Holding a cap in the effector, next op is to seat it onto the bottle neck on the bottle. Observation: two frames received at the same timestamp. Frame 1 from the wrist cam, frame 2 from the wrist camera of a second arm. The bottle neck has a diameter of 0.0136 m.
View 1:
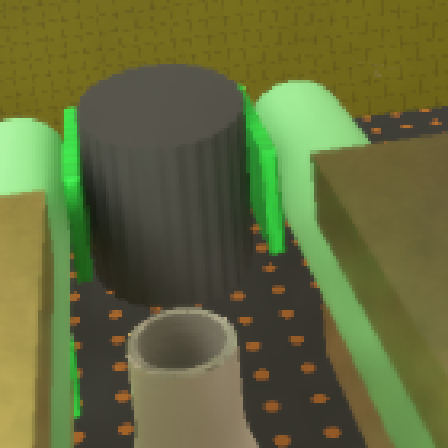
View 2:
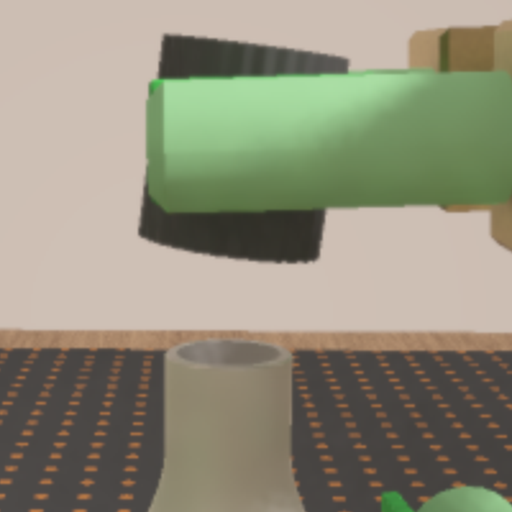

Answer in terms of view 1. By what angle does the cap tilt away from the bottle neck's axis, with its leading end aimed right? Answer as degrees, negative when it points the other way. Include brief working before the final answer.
Leading end at (173, 254)
20 mm back along its center line: (159, 107)
If it were straight, that would be at (155, 97)
The difference has a component of 3.2 px right
At about 8.8 px/mm, that's 3.2 / 8.8 = 0.4 mm
Its tail end leans asin(0.4 / 20) = 1° that way, so its leading end points left
So: -1
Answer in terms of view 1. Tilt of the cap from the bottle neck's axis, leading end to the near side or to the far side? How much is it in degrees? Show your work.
Leading end at (173, 254)
20 mm back along its center line: (159, 107)
If it were straight, that would be at (155, 97)
The difference has a component of 8.5 px to the near side
At about 3.37 px/mm, that's 8.5 / 3.37 = 2.5 mm
Its tail end leans asin(2.5 / 20) = 7° that way, so its leading end points to the far side
So: far side, 7°
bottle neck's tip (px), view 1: (181, 340)
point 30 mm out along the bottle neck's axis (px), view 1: (155, 110)
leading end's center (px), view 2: (228, 245)
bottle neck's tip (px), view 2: (228, 352)
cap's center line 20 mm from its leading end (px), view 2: (255, 51)
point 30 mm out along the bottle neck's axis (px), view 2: (232, 64)
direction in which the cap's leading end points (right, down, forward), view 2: [-0.13, 0.97, 0.20]
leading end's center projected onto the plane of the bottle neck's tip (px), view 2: (227, 352)
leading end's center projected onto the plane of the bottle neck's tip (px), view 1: (182, 338)
